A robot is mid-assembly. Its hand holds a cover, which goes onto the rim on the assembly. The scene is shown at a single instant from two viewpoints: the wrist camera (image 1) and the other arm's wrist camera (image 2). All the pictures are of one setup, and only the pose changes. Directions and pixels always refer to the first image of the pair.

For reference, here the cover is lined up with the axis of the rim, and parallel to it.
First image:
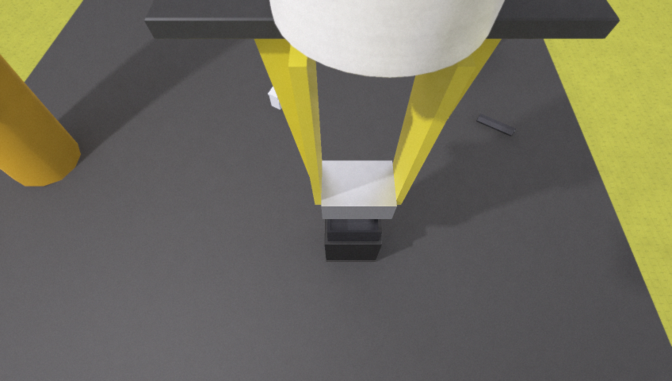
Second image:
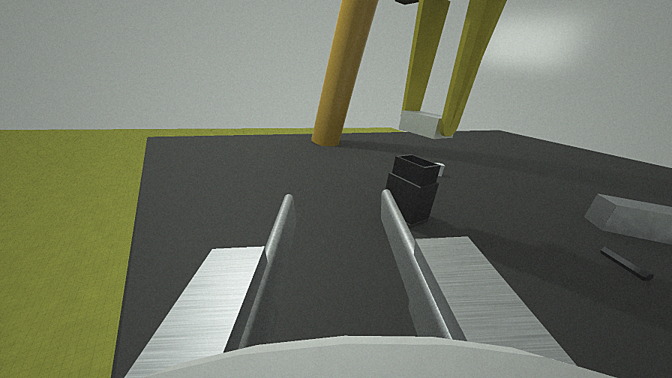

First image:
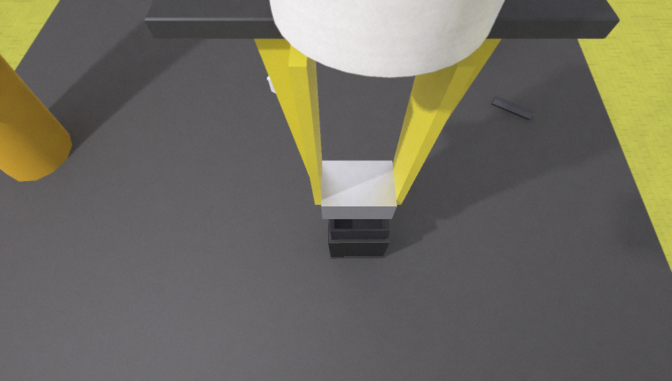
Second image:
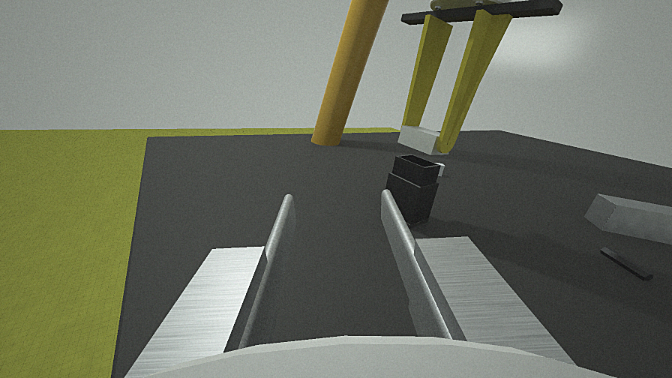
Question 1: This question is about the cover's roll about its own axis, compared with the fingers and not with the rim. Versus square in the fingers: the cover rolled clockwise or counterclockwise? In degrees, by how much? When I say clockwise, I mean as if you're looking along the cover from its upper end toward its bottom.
0°

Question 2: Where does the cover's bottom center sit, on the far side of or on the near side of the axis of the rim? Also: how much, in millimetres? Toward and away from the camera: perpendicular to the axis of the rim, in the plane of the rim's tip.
4.9 mm to the far side

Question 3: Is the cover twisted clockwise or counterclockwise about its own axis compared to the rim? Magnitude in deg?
0°

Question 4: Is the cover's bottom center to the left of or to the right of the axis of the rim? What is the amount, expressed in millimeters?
2.6 mm left
